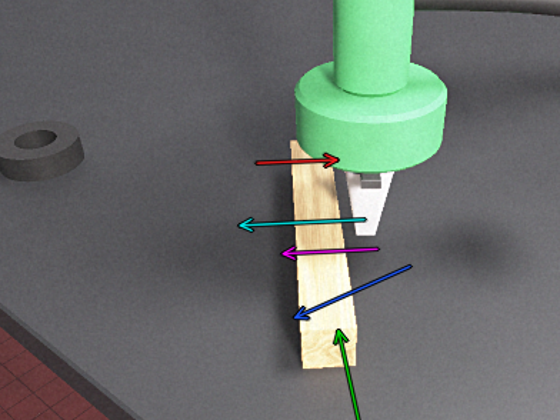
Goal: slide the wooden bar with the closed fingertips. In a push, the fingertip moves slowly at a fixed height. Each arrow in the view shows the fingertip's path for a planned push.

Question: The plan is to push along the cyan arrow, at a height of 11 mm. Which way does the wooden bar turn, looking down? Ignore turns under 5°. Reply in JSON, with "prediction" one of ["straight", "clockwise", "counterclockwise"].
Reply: {"prediction": "counterclockwise"}
